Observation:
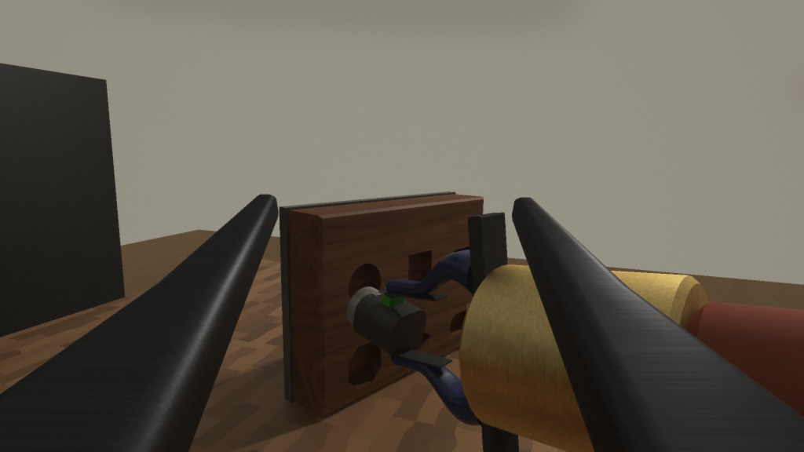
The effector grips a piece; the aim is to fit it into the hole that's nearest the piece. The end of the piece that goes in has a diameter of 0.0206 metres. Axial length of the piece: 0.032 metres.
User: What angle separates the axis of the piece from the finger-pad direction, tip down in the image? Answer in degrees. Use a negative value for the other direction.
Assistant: -17.0

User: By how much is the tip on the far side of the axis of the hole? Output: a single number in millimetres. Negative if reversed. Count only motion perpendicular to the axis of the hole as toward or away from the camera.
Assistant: -8.2

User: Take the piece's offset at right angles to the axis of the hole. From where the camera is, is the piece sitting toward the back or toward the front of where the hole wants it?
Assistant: front

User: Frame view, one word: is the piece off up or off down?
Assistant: down

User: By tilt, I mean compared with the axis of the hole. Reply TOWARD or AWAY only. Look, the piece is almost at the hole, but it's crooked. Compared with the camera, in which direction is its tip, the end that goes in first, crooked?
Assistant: TOWARD

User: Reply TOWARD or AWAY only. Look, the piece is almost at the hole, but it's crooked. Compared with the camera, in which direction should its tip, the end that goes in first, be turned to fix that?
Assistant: AWAY
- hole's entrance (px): (365, 285)
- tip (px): (362, 305)
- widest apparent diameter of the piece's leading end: 40 px
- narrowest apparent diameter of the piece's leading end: 25 px
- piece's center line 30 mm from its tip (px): (405, 331)
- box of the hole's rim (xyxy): [348, 263, 380, 306]
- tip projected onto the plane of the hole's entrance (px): (348, 300)
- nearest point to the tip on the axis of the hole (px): (379, 289)
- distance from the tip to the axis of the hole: 13.1 mm
